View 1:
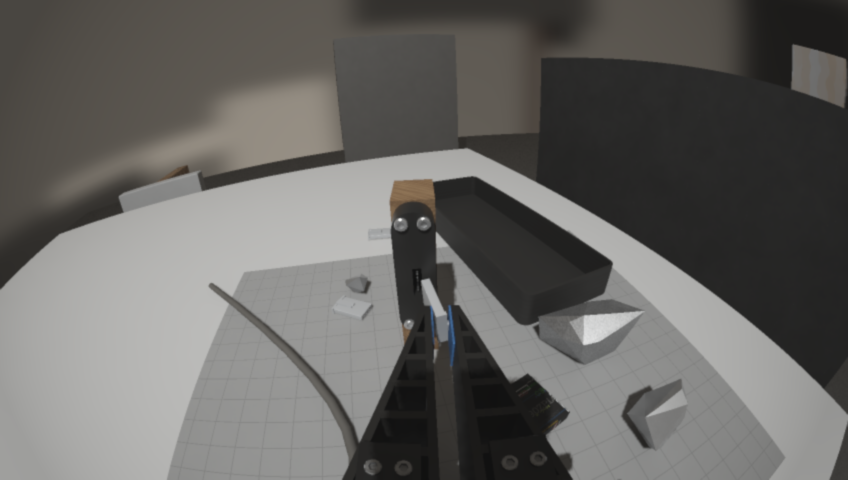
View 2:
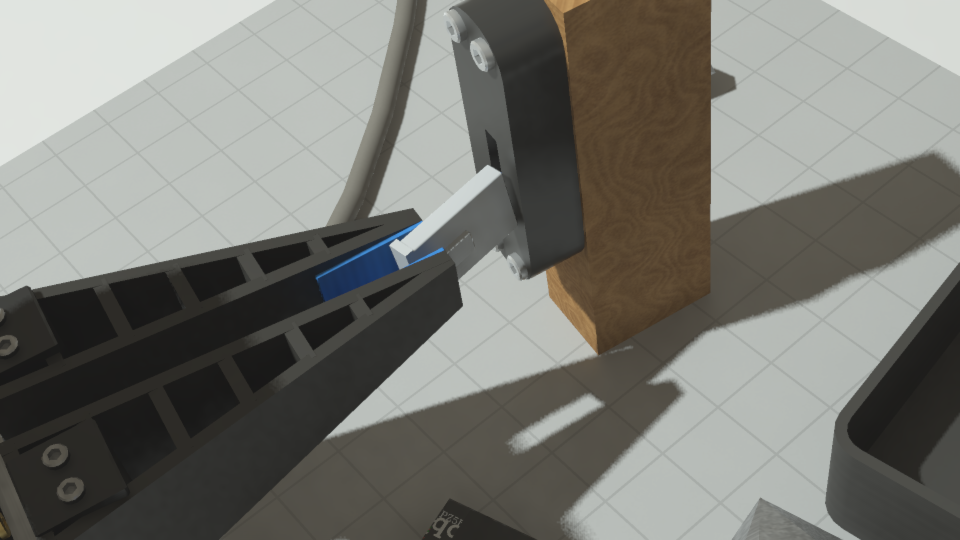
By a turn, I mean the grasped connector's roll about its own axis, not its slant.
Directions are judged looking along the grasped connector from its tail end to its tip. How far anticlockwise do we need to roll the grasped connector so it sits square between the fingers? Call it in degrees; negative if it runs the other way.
-5.7
